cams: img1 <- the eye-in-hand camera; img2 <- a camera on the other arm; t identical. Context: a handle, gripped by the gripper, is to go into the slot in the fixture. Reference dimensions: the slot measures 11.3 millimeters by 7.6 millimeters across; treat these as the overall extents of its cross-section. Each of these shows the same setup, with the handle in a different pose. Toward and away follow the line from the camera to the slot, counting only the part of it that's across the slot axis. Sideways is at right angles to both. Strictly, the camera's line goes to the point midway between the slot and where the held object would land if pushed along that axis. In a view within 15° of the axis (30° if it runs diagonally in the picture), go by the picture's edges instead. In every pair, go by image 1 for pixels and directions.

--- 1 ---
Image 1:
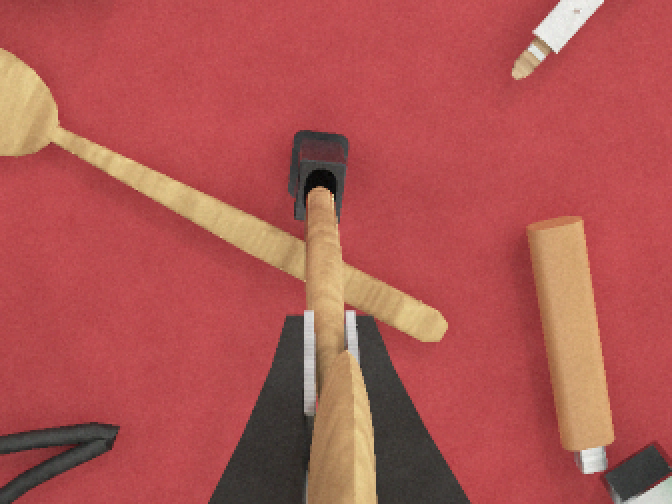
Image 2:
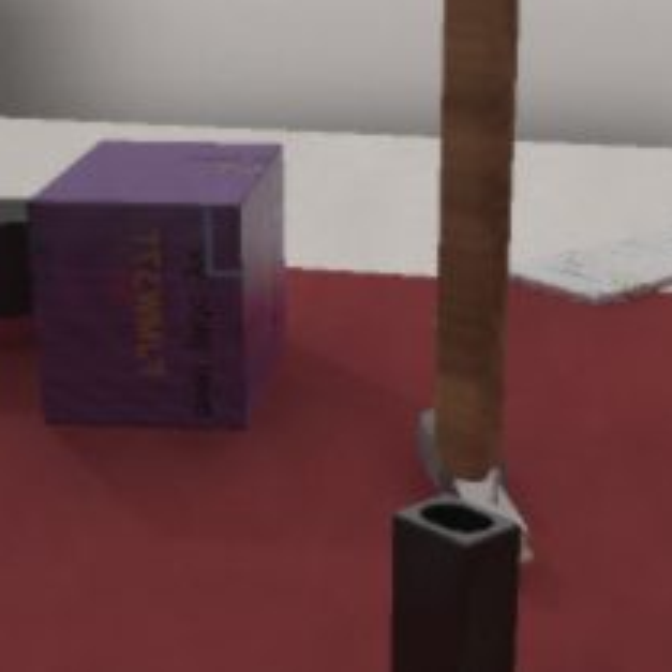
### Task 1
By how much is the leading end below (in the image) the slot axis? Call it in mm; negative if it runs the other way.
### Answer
+1.7
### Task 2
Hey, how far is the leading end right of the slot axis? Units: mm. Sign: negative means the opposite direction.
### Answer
-0.2
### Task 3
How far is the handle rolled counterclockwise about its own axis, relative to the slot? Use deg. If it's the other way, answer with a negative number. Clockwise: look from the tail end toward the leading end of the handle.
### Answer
+3

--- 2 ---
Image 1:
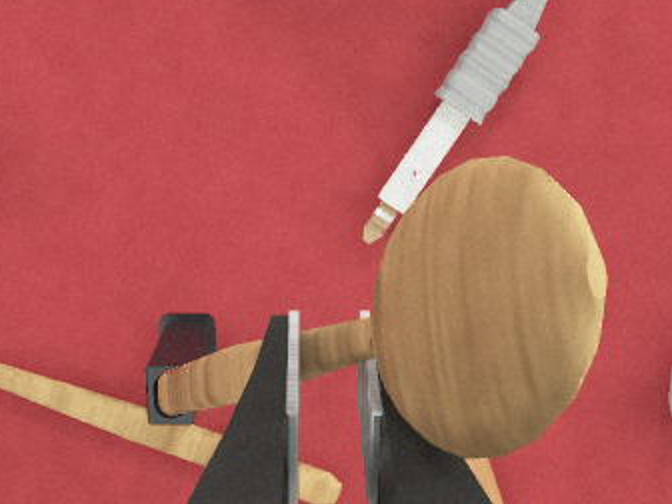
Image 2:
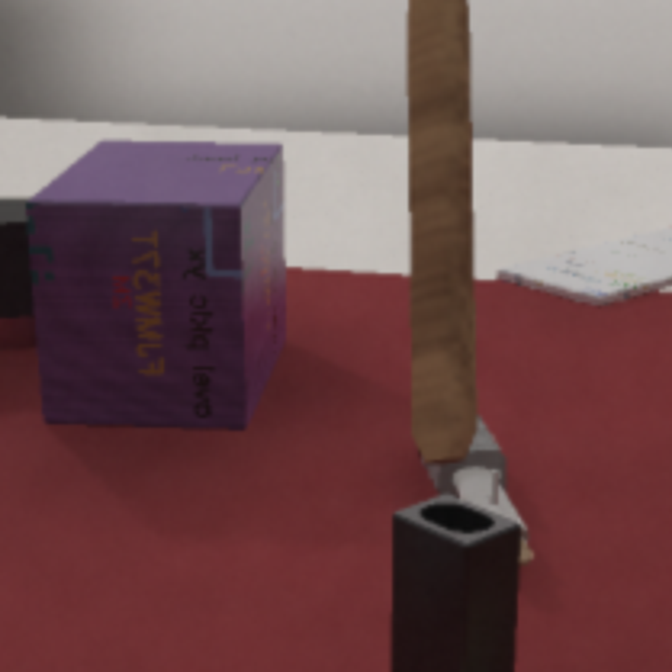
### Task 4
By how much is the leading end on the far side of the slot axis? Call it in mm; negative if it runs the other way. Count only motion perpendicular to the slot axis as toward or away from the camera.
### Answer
-3.3
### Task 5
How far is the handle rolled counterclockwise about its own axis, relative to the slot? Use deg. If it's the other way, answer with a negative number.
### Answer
0

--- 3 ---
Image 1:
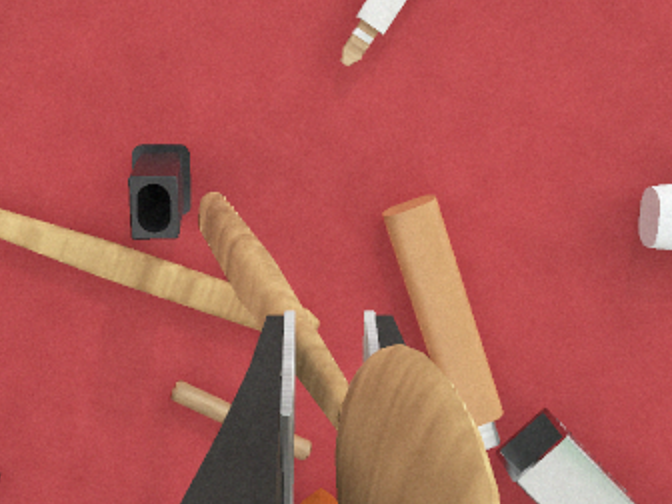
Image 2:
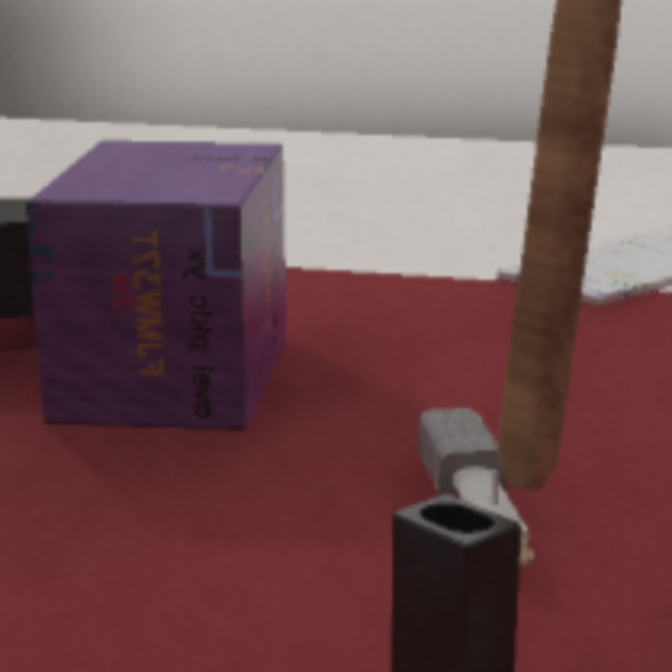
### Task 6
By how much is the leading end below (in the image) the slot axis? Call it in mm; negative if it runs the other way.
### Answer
+0.4
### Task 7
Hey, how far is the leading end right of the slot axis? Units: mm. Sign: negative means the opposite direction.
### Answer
+12.7
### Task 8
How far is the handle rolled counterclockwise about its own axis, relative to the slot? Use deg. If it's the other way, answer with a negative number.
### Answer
-10

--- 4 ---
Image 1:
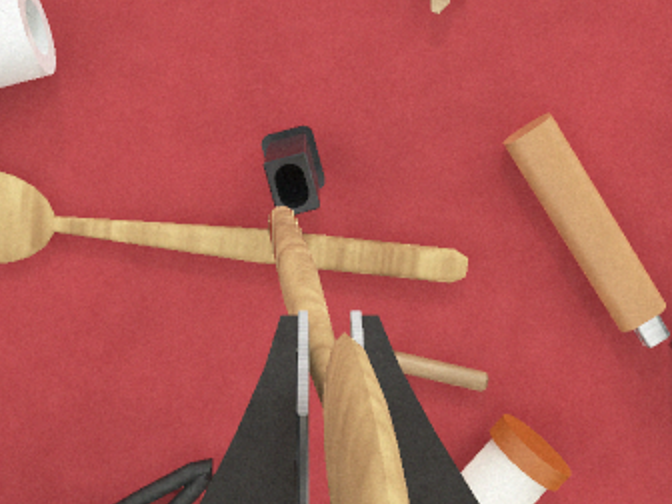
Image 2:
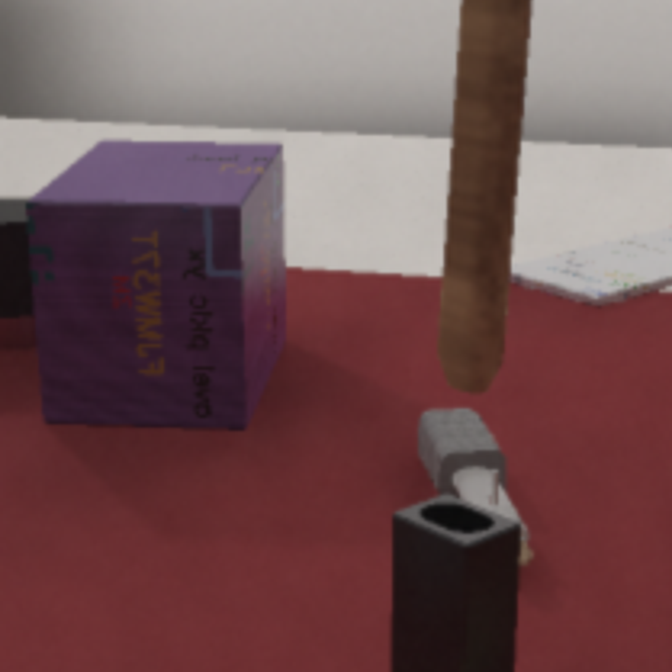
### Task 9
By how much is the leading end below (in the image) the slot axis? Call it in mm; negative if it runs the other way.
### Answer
+5.2
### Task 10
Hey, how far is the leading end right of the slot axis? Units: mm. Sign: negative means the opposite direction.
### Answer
-2.0
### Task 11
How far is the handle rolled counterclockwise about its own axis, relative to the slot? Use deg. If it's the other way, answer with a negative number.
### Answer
-11

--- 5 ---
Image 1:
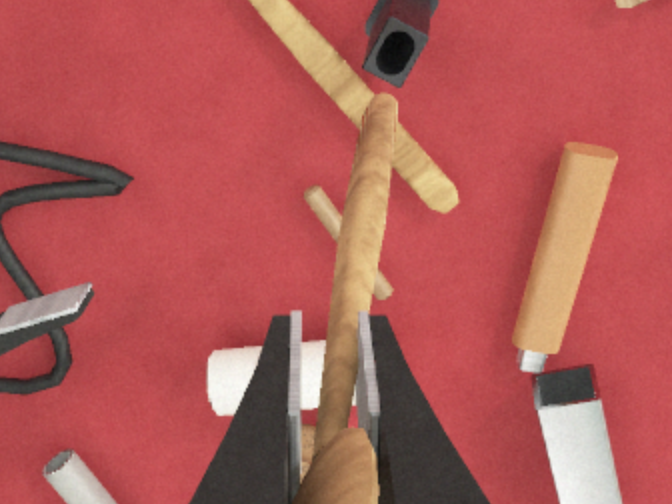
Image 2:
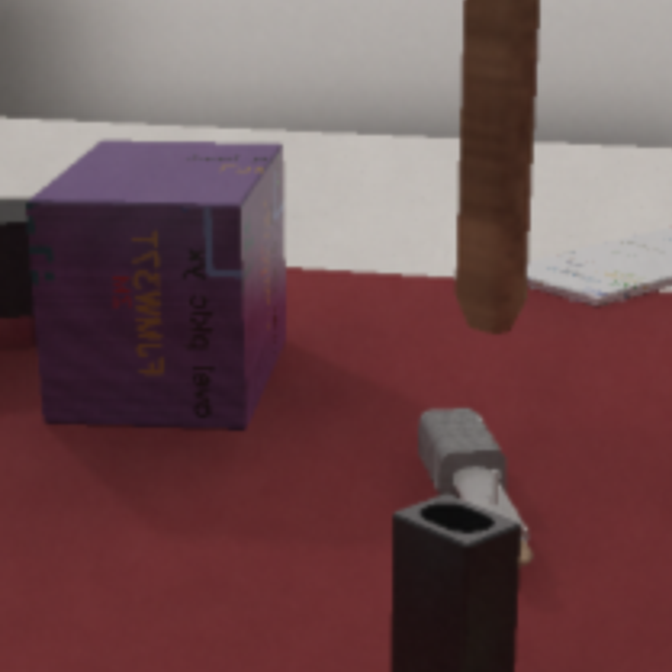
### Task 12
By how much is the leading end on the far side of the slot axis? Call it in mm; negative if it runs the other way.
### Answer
+4.4
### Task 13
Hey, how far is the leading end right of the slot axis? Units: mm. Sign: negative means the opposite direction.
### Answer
-1.2
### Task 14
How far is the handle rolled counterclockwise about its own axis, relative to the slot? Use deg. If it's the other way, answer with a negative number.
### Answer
+1

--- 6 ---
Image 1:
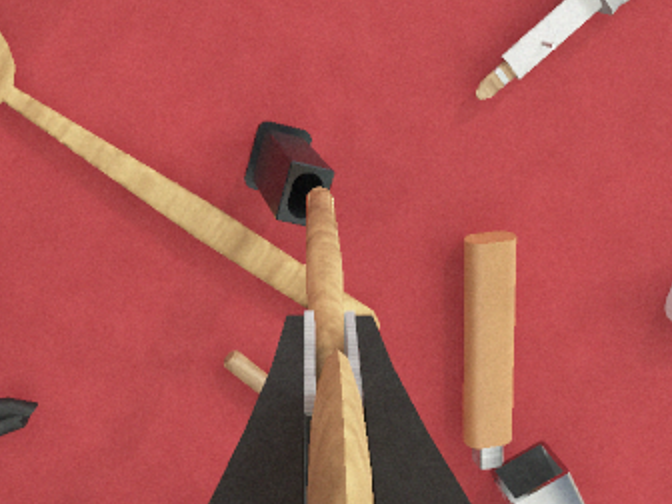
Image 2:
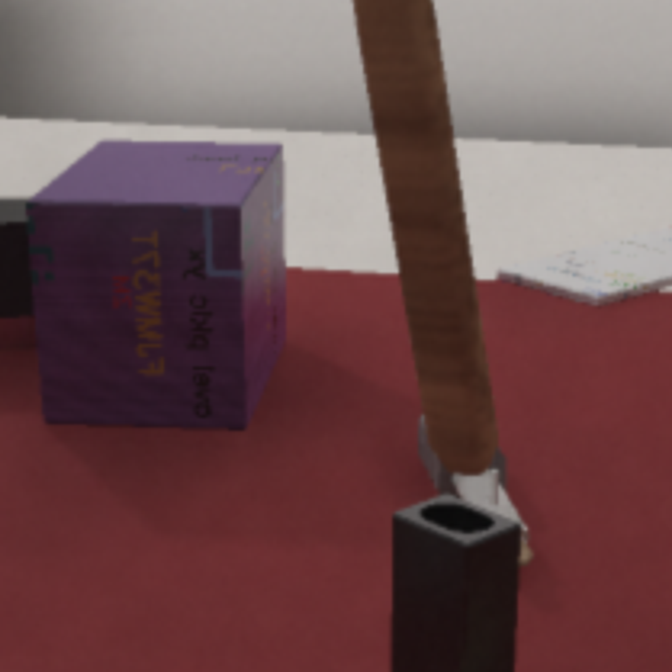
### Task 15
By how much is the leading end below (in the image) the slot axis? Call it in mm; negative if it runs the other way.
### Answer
+0.5
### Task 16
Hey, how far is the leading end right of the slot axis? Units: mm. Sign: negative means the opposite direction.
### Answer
+1.9
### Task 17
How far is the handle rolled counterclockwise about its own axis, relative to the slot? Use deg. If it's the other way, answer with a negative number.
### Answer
+16
